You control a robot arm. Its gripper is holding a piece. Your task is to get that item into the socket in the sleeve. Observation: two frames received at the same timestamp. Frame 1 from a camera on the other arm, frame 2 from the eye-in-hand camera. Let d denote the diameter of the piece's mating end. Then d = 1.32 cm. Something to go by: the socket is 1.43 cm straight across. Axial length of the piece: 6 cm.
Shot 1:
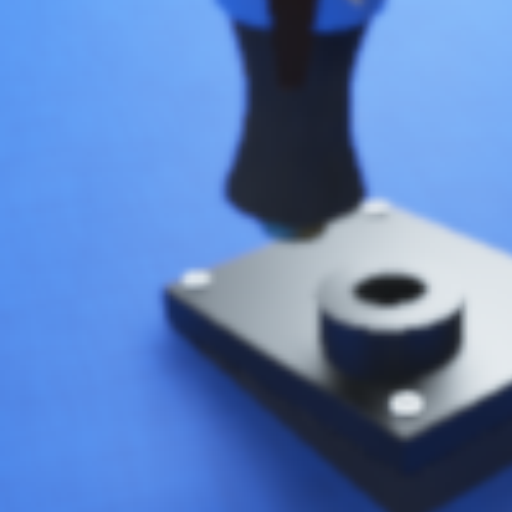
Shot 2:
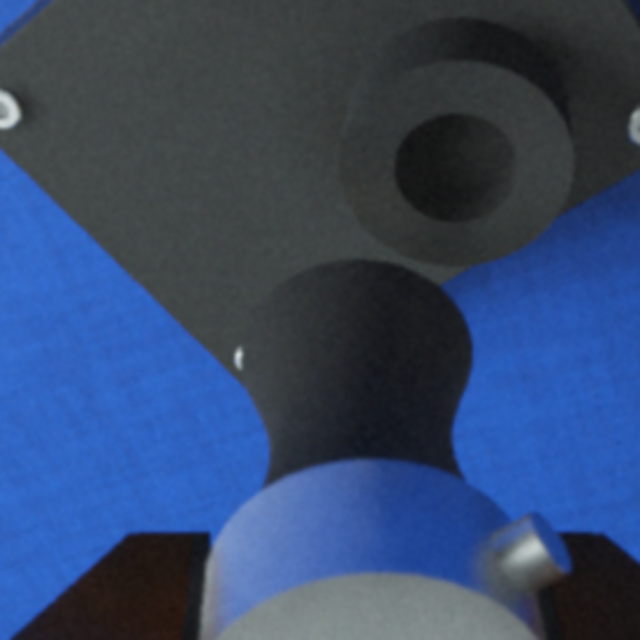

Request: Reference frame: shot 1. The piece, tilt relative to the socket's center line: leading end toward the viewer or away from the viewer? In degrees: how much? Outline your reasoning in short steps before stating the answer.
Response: If it were straight, the piece would be seen about 65° from end-on
It's seen about 58° from end-on
Its tail end leans 65 - 58 = 7° toward the viewer, so its leading end points away from the viewer
=> 7° away
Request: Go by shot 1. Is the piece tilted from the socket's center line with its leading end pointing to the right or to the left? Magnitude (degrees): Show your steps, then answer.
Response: Leading end at (294, 226)
20 mm back along its center line: (297, 131)
If it were straight, that would be at (287, 126)
The difference has a component of 9.9 px to the right
At about 5.63 px/mm, that's 9.9 / 5.63 = 1.8 mm
Its tail end leans asin(1.8 / 20) = 5° that way, so its leading end points to the left
=> 5° left
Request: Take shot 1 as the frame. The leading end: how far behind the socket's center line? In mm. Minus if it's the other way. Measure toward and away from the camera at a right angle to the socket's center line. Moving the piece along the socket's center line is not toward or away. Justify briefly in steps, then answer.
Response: Shot 1: leading end at (294, 226), socket at (390, 289)
Shot 2: leading end at (354, 325), socket at (455, 169)
Let g be the gap along the axis, d the offset away from shot 1's camera, and s the offset to the right in shot 1
s ≈ -17.0 mm
In shot 1 it looks 12.2 mm out along the axis: 0.88 g + 0.48 d + 0.02 s = 12.2
In shot 2 it looks -11.1 mm across the axis (right is positive): -1.0 d + 0.02 s = -11.1
Solving: g = 8.4 mm, d = 10.8 mm
=> +10.8
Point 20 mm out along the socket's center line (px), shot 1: (387, 188)
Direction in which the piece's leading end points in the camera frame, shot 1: [0.01, 0.88, 0.48]
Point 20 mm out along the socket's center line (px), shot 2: (450, 266)
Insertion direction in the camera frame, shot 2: [0.11, -0.65, 0.75]
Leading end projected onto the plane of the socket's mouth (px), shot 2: (360, 285)
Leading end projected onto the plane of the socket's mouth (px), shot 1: (296, 266)
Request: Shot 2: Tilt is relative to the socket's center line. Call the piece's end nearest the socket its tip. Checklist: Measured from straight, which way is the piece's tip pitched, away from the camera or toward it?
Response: The tip is pitched 5° away from the camera.
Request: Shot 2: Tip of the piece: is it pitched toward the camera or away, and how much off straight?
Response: Away, 5°
